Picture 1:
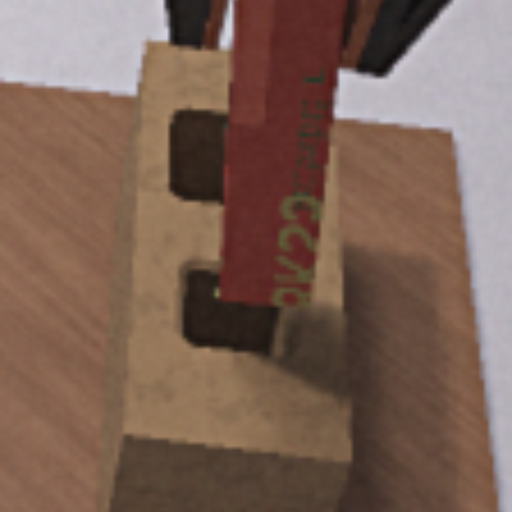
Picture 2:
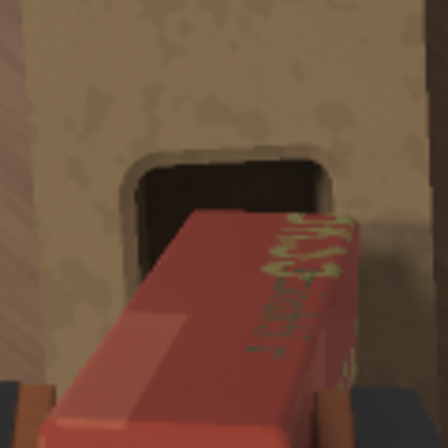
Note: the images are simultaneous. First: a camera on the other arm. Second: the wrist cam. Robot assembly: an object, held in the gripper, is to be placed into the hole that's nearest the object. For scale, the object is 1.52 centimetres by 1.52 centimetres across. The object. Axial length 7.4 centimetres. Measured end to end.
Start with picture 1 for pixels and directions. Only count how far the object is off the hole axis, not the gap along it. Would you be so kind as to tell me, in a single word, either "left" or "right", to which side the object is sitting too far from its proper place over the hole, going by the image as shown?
right
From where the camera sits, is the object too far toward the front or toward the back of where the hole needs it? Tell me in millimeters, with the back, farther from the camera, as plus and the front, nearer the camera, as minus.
-1.5 mm
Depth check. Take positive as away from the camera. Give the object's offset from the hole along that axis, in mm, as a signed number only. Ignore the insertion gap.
-1.5
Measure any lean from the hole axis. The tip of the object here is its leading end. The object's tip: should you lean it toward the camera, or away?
toward
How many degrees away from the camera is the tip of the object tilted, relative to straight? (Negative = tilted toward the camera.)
6°
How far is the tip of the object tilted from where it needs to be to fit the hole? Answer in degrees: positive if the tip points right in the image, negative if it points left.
+6°
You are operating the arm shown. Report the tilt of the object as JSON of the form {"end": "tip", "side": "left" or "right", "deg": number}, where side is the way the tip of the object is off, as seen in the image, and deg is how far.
{"end": "tip", "side": "right", "deg": 6}
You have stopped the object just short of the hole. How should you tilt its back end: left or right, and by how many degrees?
Right, 6°
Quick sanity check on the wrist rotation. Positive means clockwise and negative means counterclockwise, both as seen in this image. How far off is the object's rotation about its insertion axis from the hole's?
4°
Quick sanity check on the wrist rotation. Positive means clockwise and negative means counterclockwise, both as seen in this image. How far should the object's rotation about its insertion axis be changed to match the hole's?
-4°
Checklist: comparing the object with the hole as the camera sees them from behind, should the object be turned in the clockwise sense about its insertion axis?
No
